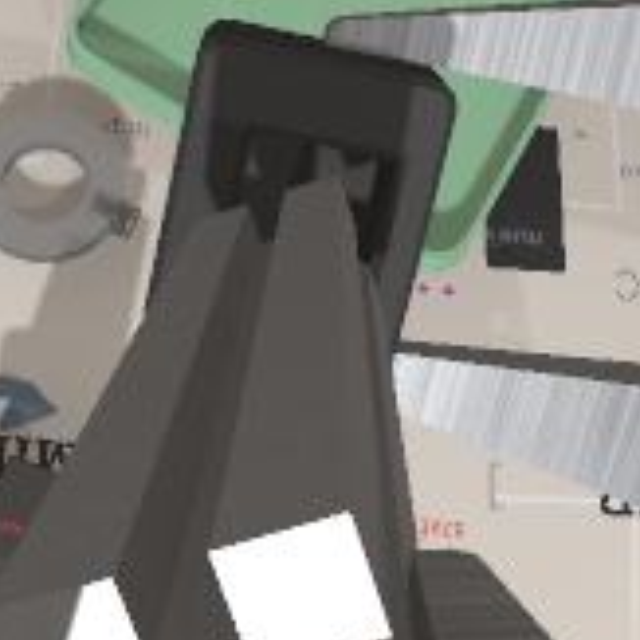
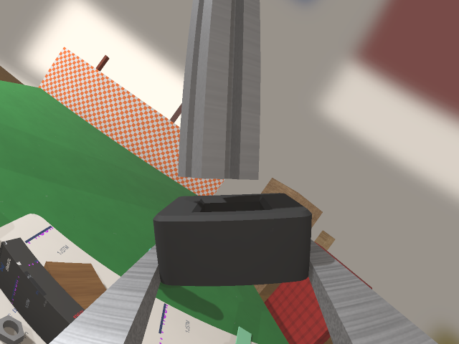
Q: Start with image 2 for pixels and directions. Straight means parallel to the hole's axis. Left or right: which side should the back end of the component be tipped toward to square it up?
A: Left
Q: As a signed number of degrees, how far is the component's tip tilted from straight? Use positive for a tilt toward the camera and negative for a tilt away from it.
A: +4°
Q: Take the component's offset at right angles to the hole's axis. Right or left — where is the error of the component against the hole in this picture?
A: Left
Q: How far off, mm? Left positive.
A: 5.0 mm
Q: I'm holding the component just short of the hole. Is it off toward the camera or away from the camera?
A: It's off away from the camera.
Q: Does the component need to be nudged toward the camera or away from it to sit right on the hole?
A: Toward it
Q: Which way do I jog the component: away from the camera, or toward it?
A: toward
